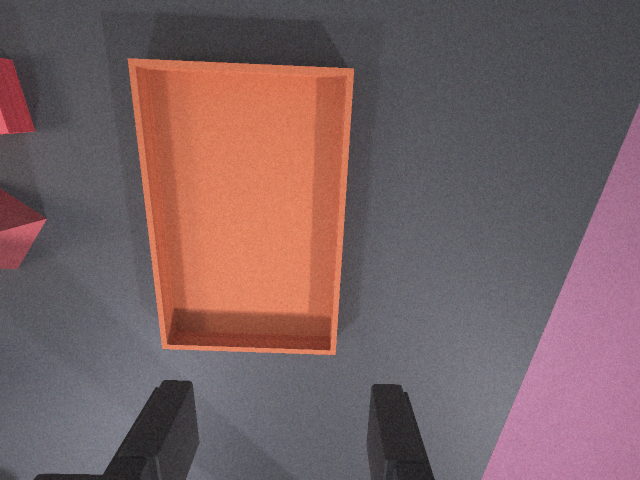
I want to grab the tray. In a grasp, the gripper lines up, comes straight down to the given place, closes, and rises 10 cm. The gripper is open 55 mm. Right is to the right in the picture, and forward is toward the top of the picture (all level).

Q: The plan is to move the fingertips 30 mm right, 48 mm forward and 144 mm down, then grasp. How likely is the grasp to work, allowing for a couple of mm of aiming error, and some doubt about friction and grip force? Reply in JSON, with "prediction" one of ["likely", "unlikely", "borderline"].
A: {"prediction": "borderline"}

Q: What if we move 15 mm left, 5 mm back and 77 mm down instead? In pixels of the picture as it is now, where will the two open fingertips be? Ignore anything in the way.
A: (216, 307) and (321, 309)

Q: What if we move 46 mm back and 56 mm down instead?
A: (242, 398) and (350, 400)

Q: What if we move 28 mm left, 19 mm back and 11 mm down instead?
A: (136, 430) and (287, 432)

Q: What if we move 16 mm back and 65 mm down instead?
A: (242, 338) and (350, 340)

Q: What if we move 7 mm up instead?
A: (189, 430) and (371, 433)
